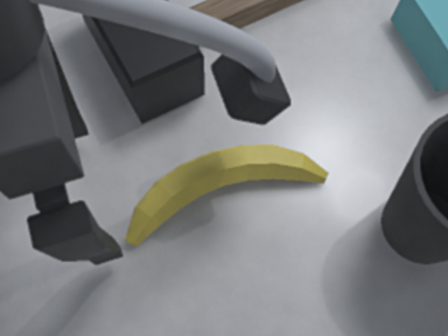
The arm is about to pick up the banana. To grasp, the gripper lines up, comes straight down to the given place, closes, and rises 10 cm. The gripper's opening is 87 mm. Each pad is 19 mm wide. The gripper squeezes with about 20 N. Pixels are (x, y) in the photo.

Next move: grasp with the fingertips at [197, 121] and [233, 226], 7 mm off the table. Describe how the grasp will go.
It's held firmly, and lifts cleanly.
